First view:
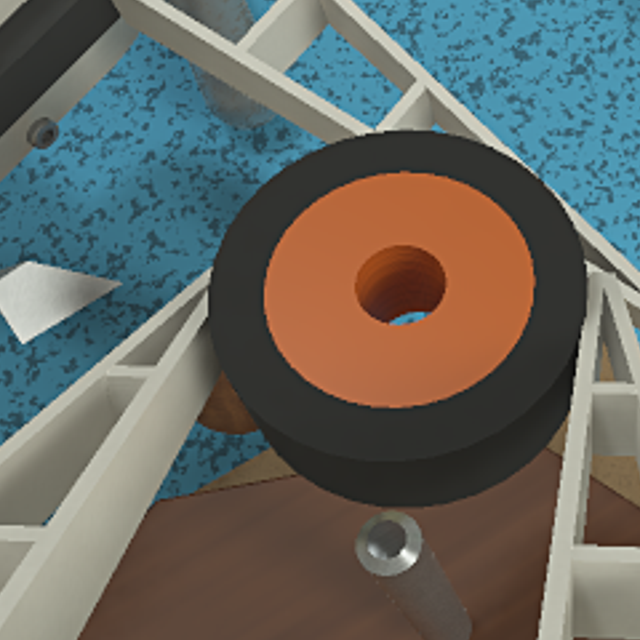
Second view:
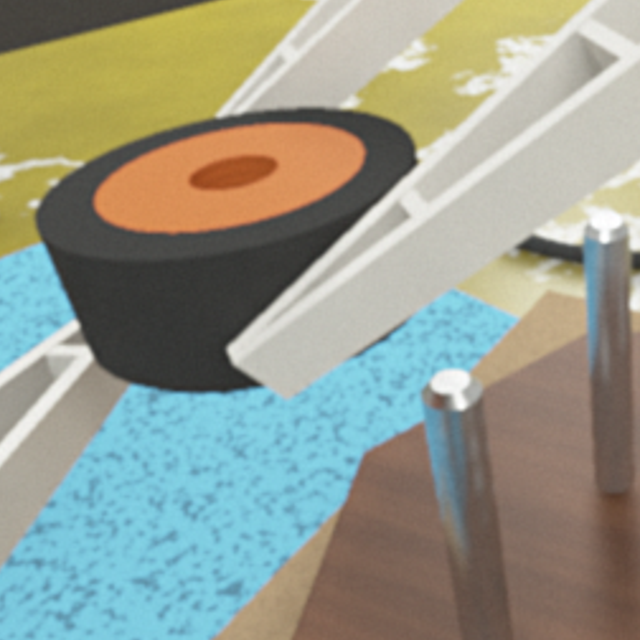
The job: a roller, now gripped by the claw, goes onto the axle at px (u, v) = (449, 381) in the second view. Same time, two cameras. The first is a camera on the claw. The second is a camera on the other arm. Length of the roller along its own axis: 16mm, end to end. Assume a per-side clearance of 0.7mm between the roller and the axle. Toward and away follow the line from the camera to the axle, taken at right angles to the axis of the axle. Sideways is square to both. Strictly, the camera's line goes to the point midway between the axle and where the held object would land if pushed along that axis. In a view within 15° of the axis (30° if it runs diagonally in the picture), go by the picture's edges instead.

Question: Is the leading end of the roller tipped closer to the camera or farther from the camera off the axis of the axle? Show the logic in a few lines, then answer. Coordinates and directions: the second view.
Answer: Leading end at (271,297)
10 mm back along its center line: (249,222)
If it were straight, that would be at (252,223)
The difference has a component of 1.2 px farther from the camera
At about 3.89 px/mm, that's 1.2 / 3.89 = 0.3 mm
Its top leans asin(0.3 / 10) = 2° that way, so its leading end points closer to the camera
=> Closer
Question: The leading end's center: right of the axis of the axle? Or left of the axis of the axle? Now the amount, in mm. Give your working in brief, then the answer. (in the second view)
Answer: Leading end at (271,297), axle at (449,381)
Gap along the axis ≈ 17.3 mm
Pushed straight on, it lands at (300,410)
Its miss has a component of 151.7 px left
Scale that way ≈ 7.86 px/mm
Offset = 151.7 / 7.86 = 19.3 mm
=> 19.3 mm left
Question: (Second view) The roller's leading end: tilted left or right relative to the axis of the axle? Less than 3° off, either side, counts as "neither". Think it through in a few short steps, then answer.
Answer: Leading end at (271,297)
10 mm back along its center line: (249,222)
If it were straight, that would be at (252,223)
The difference has a component of 3.2 px left
At about 9.31 px/mm, that's 3.2 / 9.31 = 0.3 mm
Its top leans asin(0.3 / 10) = 2° that way, so its leading end points right
=> neither
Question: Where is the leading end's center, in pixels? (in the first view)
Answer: (417,348)
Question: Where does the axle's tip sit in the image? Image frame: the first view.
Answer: (386,539)
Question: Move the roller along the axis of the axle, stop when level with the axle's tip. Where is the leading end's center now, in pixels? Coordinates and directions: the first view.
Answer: (436,400)
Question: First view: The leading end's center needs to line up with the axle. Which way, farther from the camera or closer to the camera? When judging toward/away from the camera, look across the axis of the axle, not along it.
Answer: Closer
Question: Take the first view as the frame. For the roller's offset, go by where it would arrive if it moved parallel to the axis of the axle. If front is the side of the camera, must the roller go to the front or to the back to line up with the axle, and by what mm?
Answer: To the front, 14.0 mm.
